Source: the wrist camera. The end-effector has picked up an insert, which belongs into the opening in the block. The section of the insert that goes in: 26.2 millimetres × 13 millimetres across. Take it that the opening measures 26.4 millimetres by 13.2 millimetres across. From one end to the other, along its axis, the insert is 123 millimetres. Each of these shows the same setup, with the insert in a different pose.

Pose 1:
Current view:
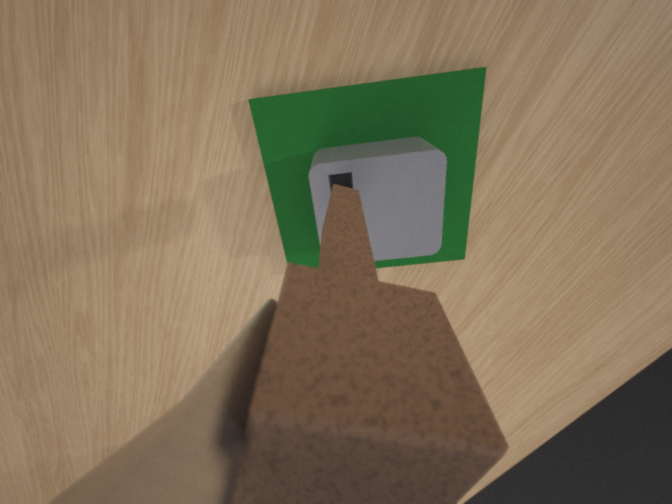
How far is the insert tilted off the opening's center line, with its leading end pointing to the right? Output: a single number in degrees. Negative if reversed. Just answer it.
0
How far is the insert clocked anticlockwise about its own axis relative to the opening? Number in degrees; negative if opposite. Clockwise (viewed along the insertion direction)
-21
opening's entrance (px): [342, 196]

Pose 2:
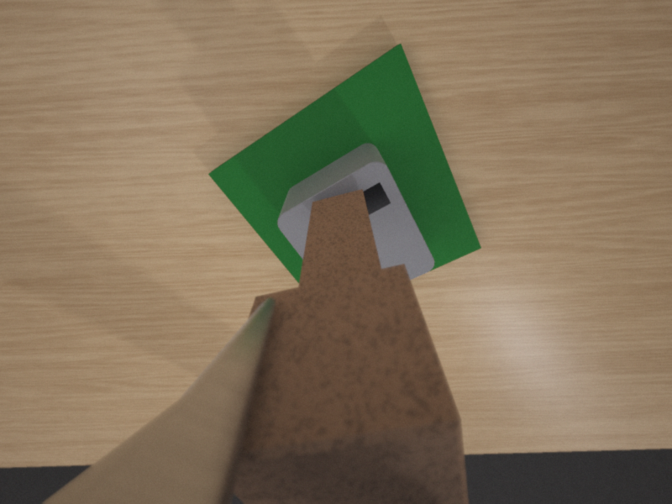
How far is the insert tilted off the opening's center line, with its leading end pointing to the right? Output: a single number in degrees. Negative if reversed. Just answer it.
0
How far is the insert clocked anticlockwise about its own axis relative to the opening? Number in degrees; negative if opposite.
-16
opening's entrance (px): [362, 205]

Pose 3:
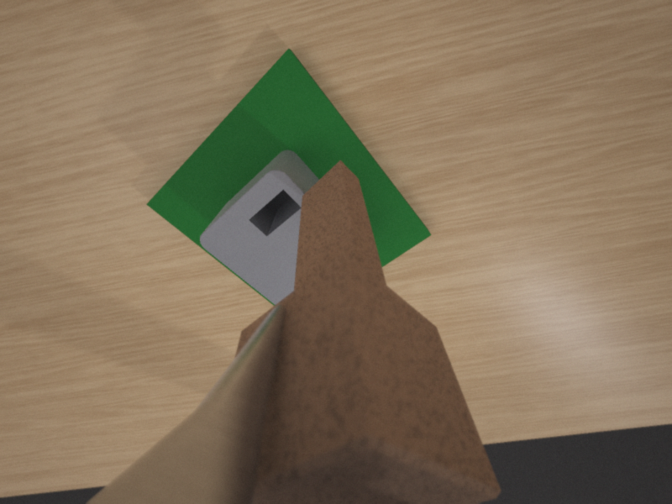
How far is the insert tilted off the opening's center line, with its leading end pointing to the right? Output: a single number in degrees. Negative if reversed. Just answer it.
-4
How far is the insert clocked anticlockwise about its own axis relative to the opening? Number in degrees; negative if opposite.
3
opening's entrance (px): [274, 213]

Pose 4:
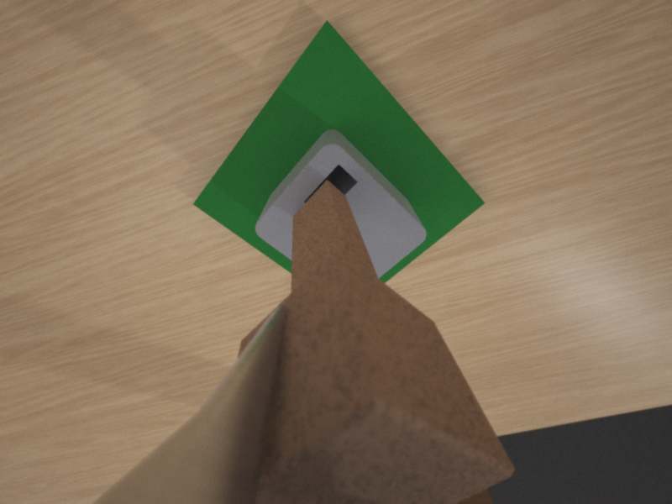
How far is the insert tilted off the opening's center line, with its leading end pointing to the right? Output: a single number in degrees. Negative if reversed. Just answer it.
-6
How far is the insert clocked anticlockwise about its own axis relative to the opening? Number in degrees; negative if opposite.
-1
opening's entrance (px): [330, 192]

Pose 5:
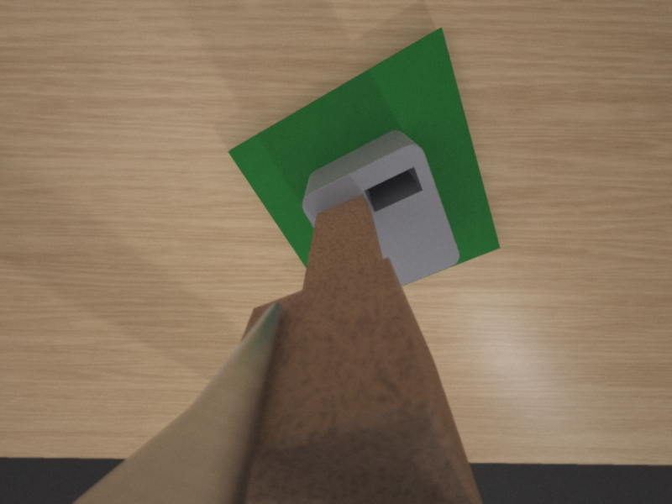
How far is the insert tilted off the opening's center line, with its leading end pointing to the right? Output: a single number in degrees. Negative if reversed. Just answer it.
0
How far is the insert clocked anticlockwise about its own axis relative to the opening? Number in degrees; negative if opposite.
-2
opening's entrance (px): [393, 190]

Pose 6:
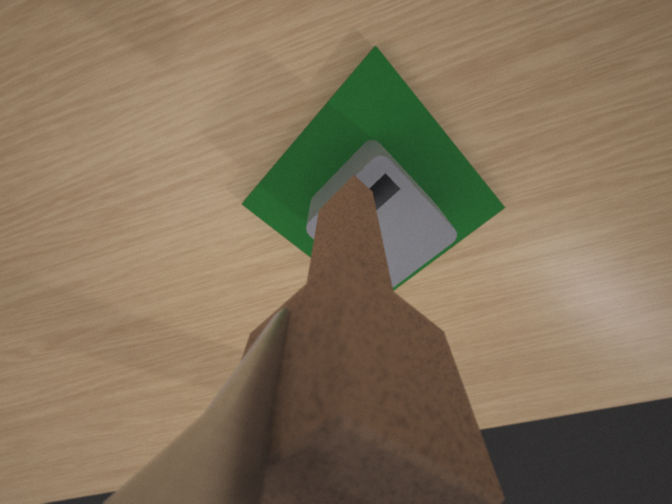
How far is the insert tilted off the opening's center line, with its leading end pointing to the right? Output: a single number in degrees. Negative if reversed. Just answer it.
2
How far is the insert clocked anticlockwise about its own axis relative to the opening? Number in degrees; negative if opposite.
1
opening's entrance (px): [375, 197]

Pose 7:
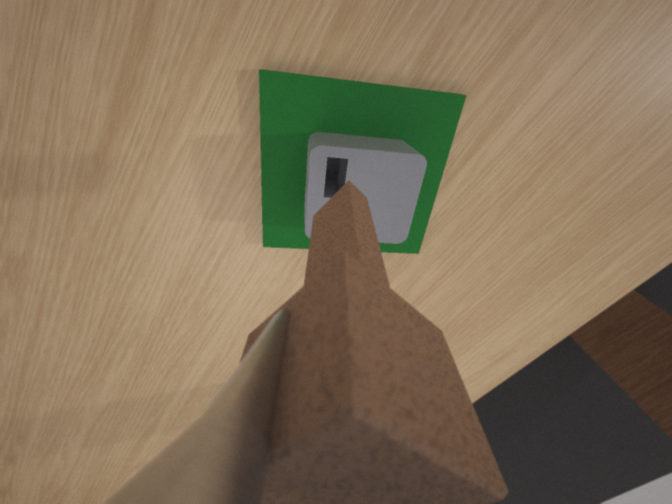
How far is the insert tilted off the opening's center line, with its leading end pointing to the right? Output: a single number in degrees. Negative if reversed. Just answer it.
5
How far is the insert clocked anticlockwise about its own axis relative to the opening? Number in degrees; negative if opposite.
-38
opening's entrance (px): [335, 178]

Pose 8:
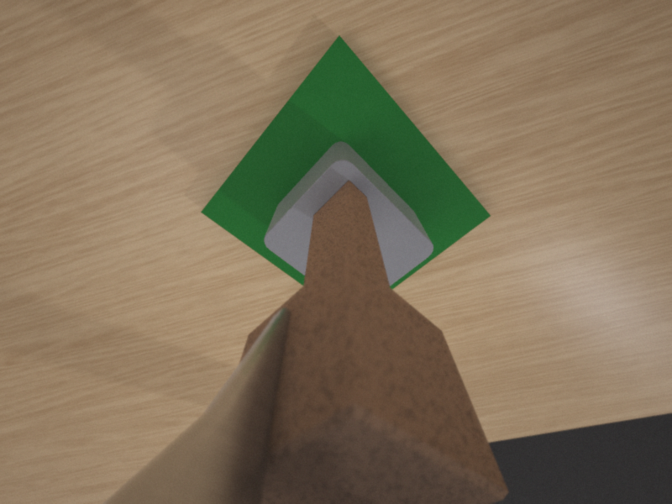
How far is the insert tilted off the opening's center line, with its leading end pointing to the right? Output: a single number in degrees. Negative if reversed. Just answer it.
0
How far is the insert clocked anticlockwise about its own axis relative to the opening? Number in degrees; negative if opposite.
0
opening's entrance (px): [339, 206]
